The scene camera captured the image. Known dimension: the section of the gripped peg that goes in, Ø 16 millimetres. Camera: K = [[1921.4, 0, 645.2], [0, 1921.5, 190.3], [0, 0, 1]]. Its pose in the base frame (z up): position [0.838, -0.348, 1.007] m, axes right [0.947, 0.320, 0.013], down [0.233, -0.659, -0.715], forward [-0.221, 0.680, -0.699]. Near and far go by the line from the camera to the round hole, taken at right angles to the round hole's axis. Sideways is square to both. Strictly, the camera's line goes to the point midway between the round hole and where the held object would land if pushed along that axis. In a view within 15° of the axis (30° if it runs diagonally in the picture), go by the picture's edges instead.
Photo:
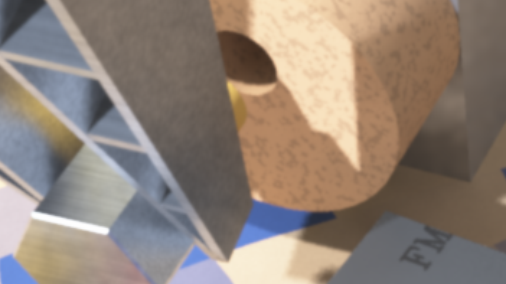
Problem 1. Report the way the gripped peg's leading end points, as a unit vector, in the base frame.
[-0.02, 1.00, 0.00]
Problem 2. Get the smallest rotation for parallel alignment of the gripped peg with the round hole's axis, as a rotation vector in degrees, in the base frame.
[0, 0, -1]
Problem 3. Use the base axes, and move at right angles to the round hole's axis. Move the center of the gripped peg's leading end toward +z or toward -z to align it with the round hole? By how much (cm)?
-z, 0.1 cm
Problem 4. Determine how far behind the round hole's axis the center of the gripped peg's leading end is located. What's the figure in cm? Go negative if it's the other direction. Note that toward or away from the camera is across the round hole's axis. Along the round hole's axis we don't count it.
-0.1
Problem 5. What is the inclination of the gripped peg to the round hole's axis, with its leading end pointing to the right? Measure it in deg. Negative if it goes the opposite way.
-1
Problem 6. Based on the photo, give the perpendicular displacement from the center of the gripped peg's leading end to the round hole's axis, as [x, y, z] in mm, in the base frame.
[0.0, 0.0, -0.7]
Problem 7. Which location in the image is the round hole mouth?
(240, 63)
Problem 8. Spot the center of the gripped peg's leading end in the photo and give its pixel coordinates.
(211, 98)
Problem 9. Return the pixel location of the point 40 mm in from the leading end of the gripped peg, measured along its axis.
(111, 237)
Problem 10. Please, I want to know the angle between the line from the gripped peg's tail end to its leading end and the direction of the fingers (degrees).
70°
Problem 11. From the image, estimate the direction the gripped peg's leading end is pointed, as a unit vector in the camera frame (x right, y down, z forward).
[0.30, -0.66, 0.68]
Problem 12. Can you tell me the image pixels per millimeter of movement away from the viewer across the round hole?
3.2
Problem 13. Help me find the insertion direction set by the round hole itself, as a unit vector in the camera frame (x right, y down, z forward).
[0.32, -0.66, 0.68]
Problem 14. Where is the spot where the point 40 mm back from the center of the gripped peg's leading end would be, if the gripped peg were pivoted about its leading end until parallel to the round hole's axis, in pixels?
(106, 236)
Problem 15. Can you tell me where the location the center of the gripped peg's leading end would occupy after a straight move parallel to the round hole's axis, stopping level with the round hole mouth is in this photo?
(240, 60)
